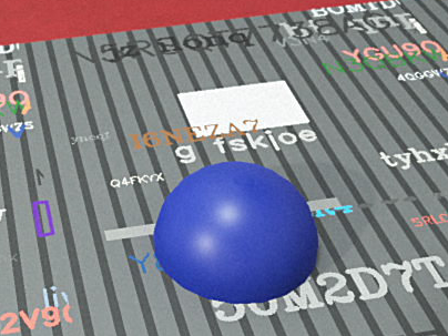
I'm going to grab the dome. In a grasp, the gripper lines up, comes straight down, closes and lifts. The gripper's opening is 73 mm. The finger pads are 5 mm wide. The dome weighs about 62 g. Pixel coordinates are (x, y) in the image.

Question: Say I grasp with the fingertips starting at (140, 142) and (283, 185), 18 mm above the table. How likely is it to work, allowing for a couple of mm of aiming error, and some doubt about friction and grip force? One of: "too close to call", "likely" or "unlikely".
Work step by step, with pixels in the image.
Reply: Way in: a finger hits the dome at (284, 179).
Answer: unlikely
